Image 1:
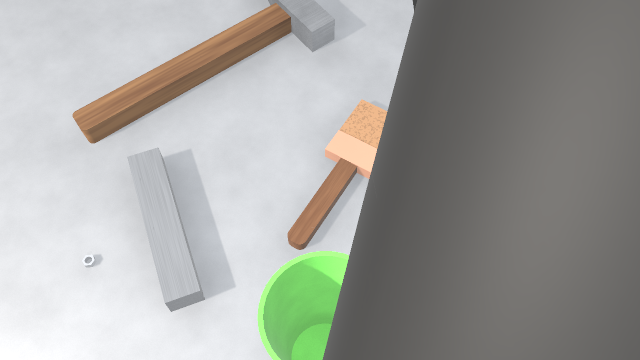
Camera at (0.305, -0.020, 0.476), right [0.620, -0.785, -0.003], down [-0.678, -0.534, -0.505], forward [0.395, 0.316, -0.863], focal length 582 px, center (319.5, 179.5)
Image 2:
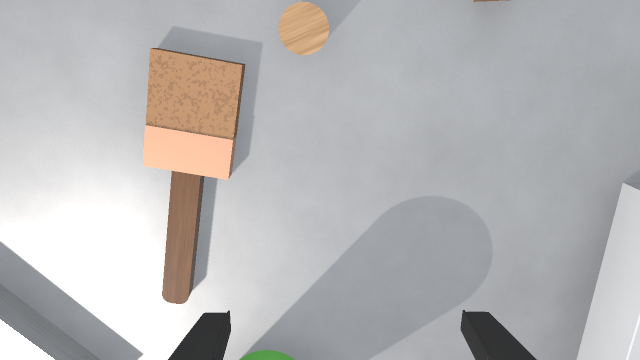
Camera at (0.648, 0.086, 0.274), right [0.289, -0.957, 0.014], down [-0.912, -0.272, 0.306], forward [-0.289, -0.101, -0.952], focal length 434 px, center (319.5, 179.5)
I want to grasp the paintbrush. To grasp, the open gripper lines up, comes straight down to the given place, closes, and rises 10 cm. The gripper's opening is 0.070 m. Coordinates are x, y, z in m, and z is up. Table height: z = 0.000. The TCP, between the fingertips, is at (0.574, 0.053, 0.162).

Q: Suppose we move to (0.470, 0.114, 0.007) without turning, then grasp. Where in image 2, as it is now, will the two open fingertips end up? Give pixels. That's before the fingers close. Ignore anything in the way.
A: (152, 285) and (252, 285)

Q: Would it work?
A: Yes.

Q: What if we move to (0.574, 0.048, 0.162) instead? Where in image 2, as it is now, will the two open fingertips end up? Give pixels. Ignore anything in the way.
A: (248, 326) and (479, 325)

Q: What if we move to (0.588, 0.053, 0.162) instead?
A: (241, 280) and (480, 279)

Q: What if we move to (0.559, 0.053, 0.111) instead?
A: (244, 275) and (409, 275)

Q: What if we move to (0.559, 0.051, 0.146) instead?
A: (235, 329) and (435, 328)

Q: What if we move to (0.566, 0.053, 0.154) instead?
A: (229, 324) and (445, 323)

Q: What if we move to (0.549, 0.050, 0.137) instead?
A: (235, 335) and (423, 335)
